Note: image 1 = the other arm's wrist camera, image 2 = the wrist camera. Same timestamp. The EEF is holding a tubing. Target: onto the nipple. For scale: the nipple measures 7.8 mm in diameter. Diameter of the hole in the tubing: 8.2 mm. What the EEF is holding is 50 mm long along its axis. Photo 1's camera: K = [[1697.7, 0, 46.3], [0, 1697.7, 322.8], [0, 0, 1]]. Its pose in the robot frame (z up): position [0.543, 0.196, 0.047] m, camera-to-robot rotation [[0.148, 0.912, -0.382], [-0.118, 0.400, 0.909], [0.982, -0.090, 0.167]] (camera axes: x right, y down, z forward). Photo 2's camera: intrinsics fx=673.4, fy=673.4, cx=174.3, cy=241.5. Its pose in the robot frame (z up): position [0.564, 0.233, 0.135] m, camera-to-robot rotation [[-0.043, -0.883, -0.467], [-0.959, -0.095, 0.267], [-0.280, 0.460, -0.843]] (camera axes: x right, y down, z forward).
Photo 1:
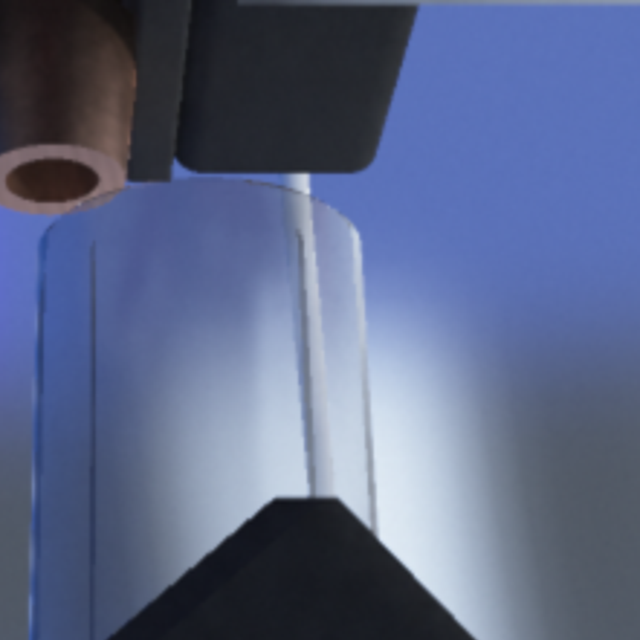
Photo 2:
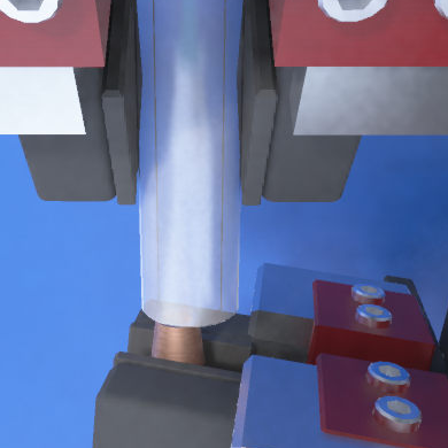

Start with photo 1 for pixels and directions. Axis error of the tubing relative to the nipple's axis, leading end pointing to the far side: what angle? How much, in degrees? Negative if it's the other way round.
-0.5
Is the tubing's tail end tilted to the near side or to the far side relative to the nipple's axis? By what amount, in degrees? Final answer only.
far side, 0.5 deg
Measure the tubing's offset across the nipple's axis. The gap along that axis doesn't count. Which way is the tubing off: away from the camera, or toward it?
toward
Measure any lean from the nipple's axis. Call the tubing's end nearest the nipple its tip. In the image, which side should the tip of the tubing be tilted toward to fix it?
Left
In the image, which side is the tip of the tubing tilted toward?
Right
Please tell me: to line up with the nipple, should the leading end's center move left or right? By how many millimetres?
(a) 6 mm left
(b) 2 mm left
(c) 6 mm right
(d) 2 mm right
a
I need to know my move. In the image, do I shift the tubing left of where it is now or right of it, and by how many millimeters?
Left of it, 6 mm
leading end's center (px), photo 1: (197, 249)
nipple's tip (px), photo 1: (52, 181)
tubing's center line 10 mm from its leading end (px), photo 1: (202, 494)
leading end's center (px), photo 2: (189, 307)
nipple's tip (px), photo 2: (177, 317)
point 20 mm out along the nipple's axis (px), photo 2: (177, 180)
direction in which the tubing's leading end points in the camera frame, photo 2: [0.01, 0.95, 0.32]
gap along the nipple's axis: 4 mm
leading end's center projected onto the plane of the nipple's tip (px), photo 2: (189, 337)
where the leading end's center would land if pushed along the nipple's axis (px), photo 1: (191, 148)
